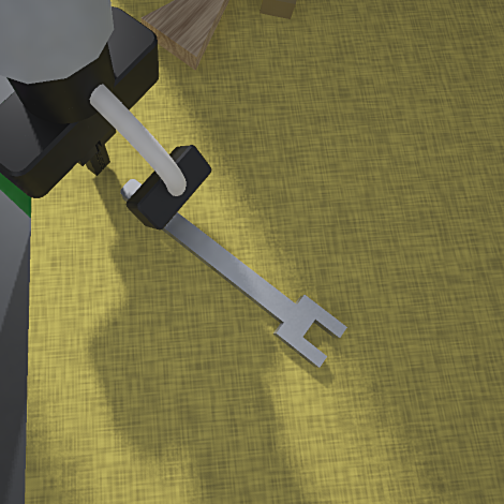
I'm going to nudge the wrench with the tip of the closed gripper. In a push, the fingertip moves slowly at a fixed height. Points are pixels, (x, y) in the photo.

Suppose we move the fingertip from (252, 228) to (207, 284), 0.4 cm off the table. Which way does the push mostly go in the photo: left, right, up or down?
down

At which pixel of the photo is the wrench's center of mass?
(233, 270)

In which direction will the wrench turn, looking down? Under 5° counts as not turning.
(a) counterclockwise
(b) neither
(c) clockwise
a
